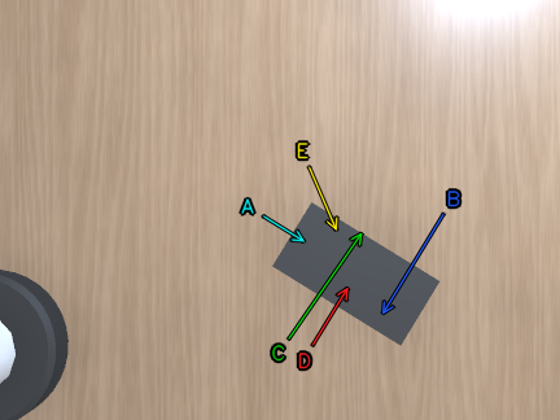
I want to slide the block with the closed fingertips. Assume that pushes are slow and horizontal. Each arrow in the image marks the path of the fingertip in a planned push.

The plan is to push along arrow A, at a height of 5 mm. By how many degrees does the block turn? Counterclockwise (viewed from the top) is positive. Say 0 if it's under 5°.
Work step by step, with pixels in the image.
The push goes from (263, 216) to (303, 240).
In the image, it goes mostly right.
The center of mass is at (353, 271).
The push's line passes through the center of mass.
Pushing right, through the center of mass, slides it with almost no turn.
Answer: 0
